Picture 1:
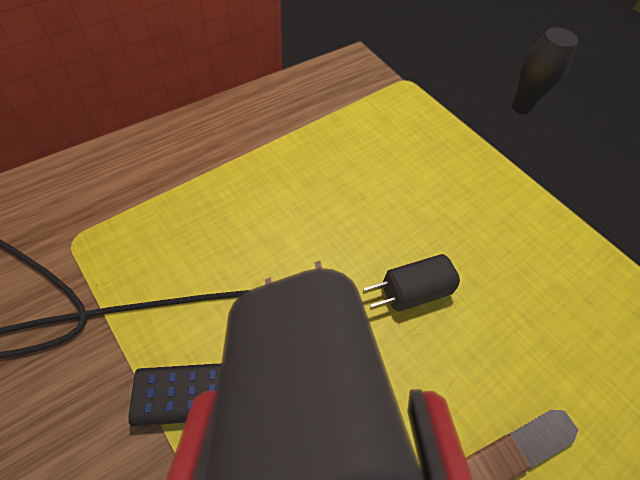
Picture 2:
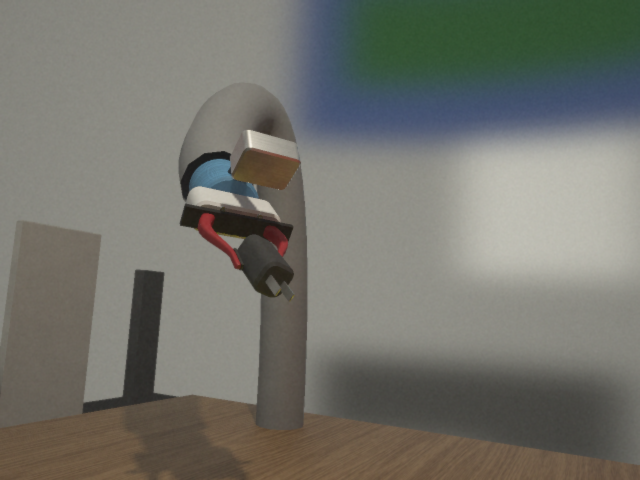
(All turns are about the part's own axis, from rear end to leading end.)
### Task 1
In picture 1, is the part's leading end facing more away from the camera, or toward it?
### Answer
Away
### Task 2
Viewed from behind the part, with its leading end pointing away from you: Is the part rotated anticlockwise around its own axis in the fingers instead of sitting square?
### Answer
Yes
